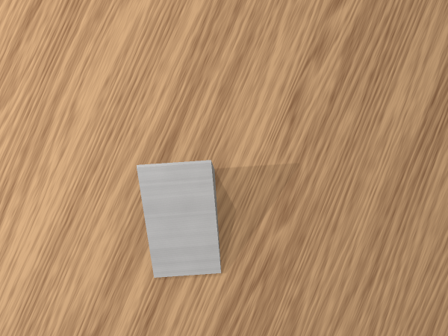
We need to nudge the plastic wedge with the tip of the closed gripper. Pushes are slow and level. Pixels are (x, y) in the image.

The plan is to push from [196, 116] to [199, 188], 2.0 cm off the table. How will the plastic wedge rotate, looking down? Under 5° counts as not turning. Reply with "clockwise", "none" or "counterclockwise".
clockwise
